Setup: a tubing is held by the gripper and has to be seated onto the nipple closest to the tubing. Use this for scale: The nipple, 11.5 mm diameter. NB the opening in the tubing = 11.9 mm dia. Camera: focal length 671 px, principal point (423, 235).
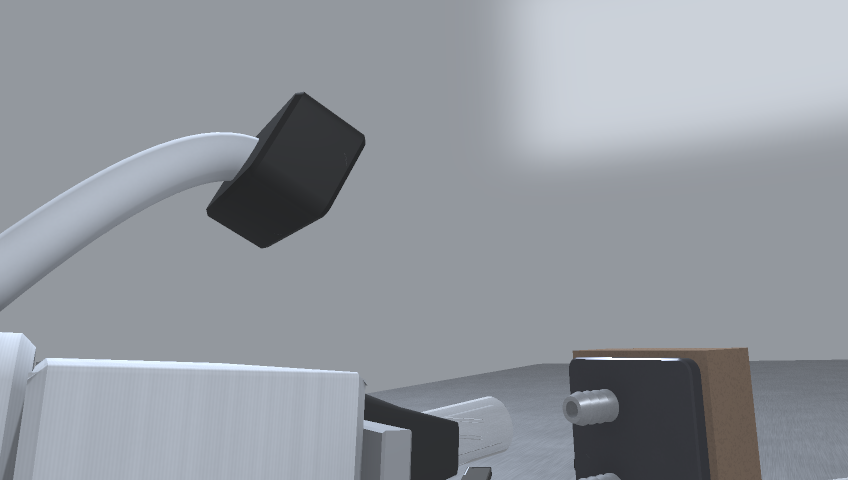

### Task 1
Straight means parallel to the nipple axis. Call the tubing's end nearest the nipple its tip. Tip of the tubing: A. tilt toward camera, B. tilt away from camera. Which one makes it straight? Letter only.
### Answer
A
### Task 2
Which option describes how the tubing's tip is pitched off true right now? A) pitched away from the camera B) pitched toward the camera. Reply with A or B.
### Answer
A
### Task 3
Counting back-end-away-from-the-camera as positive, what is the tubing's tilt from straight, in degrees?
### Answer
-3 degrees
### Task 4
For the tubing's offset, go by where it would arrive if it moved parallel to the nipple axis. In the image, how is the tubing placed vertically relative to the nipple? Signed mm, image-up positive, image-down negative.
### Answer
-1.6 mm
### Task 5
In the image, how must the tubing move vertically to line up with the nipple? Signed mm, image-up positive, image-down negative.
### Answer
+1.6 mm
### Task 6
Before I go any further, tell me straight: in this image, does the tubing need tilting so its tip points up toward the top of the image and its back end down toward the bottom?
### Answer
No
